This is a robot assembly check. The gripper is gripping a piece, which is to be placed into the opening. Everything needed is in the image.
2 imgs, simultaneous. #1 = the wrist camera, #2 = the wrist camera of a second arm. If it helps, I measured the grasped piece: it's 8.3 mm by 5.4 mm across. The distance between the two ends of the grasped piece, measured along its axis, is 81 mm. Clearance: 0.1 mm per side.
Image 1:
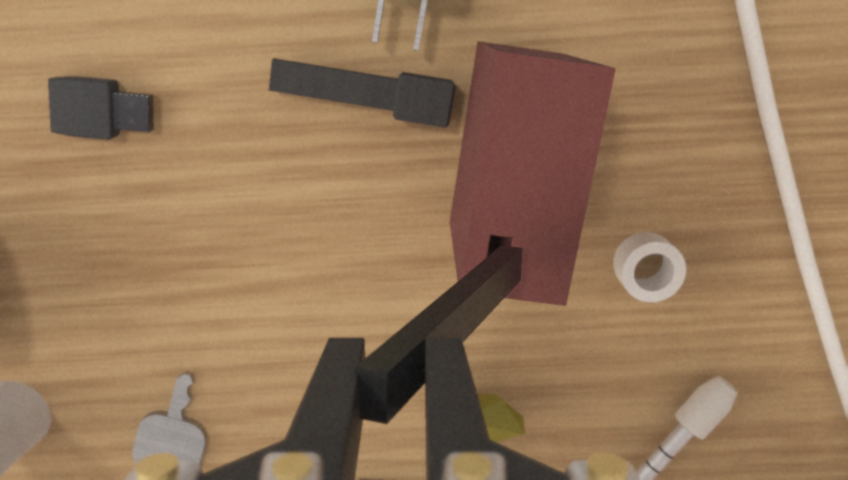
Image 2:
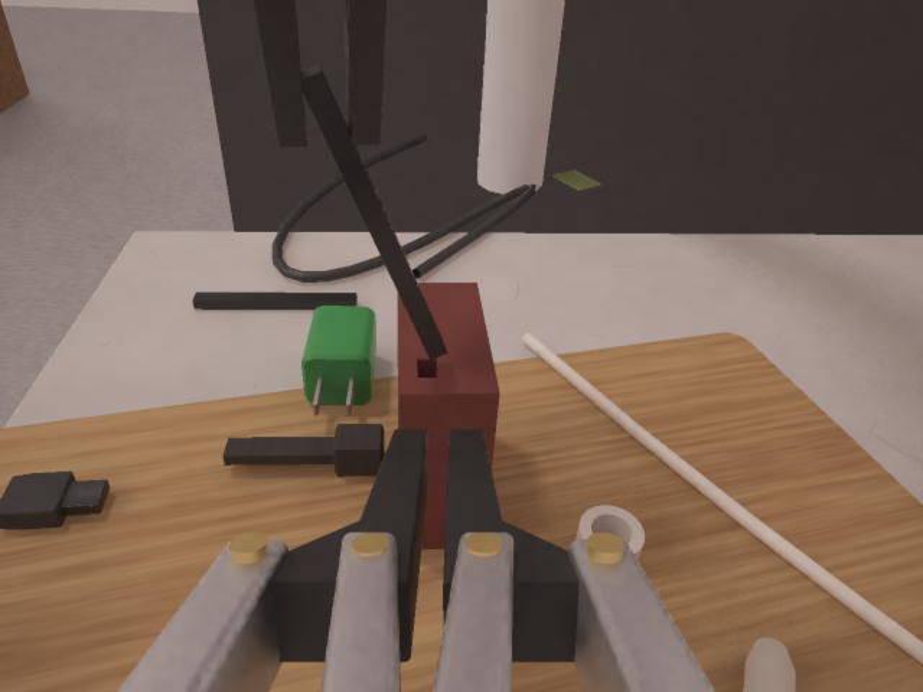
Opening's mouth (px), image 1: (498, 252)
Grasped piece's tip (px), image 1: (510, 262)
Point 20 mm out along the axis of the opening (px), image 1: (507, 279)
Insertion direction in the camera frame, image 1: [0.00, -0.30, 0.96]
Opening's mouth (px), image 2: (427, 367)
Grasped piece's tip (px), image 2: (436, 348)
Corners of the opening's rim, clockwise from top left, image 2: (417, 359), (436, 358), (438, 376), (418, 377)
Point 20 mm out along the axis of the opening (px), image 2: (429, 310)
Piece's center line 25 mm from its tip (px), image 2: (404, 278)
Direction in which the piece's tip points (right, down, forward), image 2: [0.32, 0.75, 0.58]
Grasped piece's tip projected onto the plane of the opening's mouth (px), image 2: (435, 367)
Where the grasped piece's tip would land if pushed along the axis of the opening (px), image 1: (507, 254)

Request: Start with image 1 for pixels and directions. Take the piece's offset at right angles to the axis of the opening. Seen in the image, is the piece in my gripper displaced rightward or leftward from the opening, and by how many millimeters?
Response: Rightward, 2.0 mm

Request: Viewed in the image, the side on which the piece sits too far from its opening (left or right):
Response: Right

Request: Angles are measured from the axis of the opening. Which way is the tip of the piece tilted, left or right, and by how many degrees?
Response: Right, 19 degrees

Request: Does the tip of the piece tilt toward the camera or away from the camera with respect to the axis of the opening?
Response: Away

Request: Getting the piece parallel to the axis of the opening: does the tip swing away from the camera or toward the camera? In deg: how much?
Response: Toward, 11 degrees

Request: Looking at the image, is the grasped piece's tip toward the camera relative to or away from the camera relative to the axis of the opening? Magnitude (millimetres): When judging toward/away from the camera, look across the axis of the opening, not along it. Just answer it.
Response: Away, 1.2 mm

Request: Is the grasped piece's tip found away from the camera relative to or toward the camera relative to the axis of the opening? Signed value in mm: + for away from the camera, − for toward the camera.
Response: 1.2

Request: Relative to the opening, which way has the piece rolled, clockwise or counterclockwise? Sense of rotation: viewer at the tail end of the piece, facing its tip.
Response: Counterclockwise

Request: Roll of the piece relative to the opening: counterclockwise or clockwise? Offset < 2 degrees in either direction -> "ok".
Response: Counterclockwise

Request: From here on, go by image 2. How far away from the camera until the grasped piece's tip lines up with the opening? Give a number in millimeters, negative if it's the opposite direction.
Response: 0.0

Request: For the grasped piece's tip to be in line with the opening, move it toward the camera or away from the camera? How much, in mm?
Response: 0.0 mm
